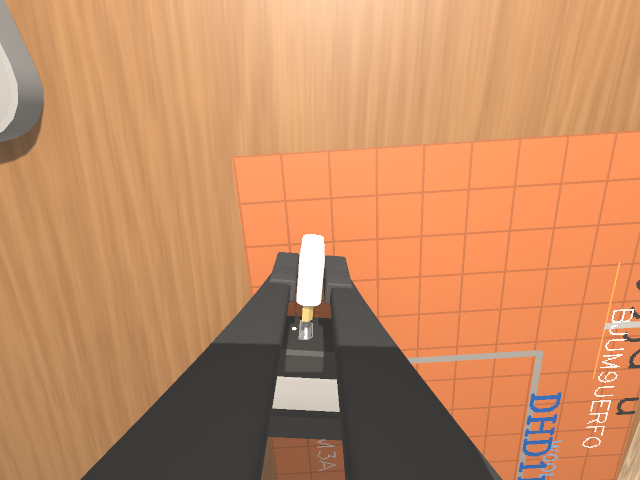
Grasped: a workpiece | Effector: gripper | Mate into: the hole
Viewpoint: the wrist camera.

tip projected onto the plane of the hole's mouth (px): (306, 329)
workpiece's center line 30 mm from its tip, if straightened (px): (312, 250)
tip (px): (307, 313)

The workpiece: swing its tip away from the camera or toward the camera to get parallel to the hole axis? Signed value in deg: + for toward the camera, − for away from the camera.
0
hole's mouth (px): (306, 329)

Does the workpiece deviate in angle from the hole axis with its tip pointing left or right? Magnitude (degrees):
0°
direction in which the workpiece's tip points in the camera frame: [-0.08, 0.95, 0.30]
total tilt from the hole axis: 0°
